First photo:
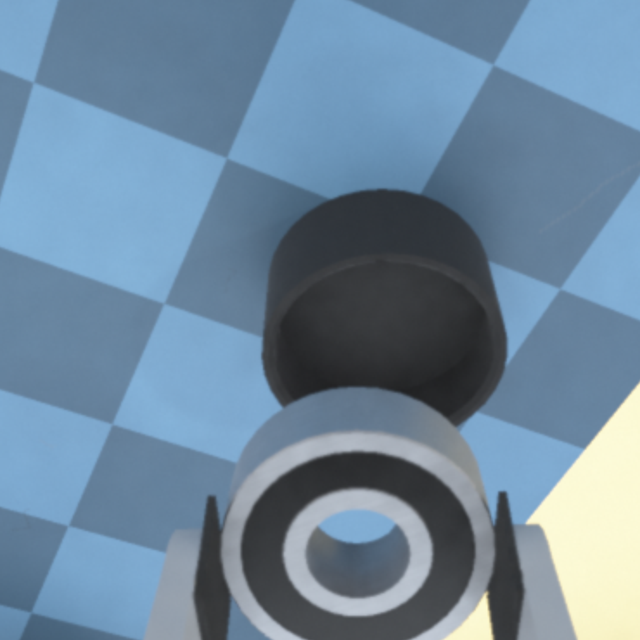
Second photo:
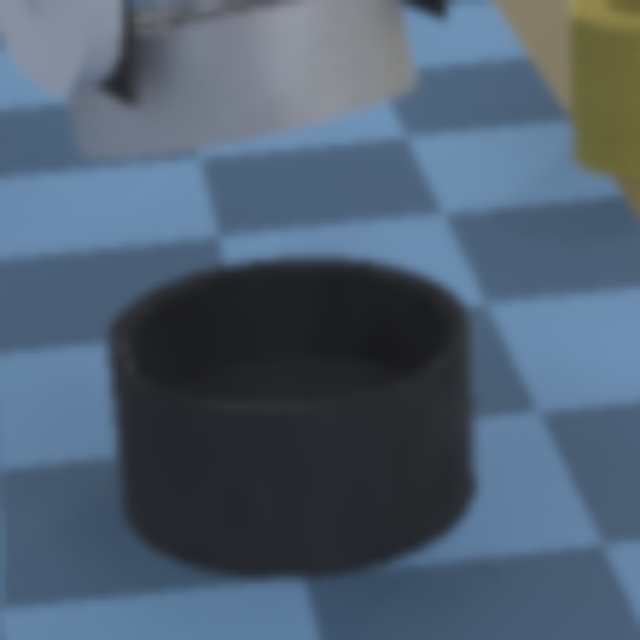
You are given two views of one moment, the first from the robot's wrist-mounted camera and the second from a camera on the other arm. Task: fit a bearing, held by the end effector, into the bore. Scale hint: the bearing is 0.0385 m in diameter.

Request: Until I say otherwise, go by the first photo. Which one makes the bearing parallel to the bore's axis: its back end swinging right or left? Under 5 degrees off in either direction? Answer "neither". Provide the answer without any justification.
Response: neither
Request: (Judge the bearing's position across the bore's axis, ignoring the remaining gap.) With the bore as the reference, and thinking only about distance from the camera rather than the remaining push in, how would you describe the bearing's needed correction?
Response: Closer to the camera
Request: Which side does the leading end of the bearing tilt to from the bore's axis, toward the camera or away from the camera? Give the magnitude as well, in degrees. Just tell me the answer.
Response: away, 15 degrees
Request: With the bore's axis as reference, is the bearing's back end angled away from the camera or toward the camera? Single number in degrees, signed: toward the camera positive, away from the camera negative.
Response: 15
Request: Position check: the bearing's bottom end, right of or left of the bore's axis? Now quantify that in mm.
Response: left, 5.8 mm
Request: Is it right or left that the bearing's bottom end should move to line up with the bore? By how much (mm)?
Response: right, 5.8 mm
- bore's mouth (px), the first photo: (384, 357)
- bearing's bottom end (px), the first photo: (357, 501)
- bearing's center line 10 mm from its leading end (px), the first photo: (357, 540)
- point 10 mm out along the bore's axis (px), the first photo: (387, 395)
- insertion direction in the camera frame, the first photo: [-0.02, -0.56, 0.83]
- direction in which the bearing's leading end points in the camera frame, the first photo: [0.00, -0.33, 0.94]
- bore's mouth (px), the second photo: (287, 328)
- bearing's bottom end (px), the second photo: (247, 115)
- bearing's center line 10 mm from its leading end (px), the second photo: (229, 29)
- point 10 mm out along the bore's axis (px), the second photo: (282, 251)
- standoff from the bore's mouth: 29.7 mm
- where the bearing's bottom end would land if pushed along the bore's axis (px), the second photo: (265, 352)
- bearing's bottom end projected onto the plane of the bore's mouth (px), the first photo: (352, 376)
